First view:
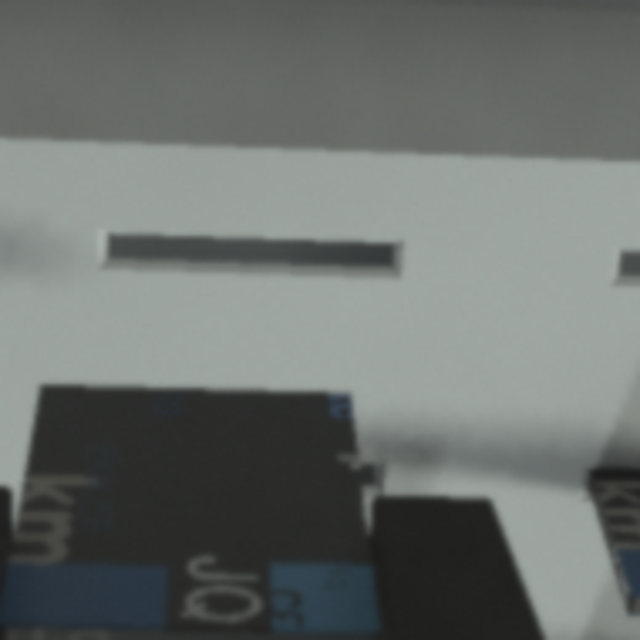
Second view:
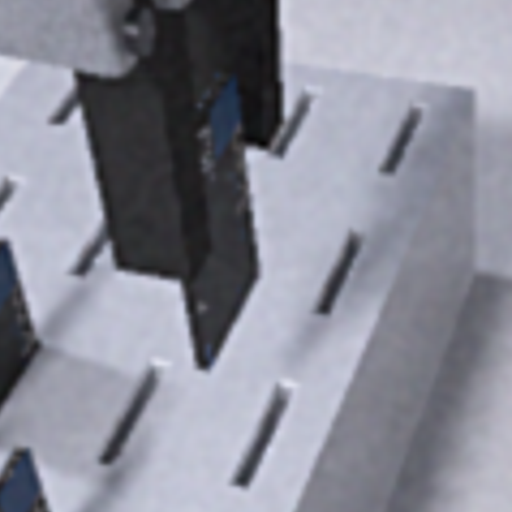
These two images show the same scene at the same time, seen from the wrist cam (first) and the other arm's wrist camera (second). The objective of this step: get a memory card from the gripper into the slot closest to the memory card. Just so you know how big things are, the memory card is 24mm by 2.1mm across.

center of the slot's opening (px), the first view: (250,254)
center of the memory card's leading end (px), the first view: (196,398)
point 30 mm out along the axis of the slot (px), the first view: (255,431)
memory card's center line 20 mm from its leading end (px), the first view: (192,539)
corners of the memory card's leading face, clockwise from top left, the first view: (40,382), (351,390), (349,414), (40,406)
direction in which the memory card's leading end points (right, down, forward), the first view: [-0.05, -0.48, 0.88]
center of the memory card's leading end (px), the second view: (229,321)
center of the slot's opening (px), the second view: (265,432)
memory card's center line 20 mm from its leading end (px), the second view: (211,199)
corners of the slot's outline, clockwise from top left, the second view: (280,382), (295,384), (248,485), (232,482)
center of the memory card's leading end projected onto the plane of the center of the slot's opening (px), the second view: (243,410)
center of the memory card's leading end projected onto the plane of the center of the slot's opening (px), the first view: (199,304)
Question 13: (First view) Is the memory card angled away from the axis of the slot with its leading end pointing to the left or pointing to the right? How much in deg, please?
0 degrees
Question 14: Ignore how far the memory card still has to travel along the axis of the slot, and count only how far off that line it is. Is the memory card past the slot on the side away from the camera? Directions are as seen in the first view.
Yes
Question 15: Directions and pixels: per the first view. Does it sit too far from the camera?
Yes.
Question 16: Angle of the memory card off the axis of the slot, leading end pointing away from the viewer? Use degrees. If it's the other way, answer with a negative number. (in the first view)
0
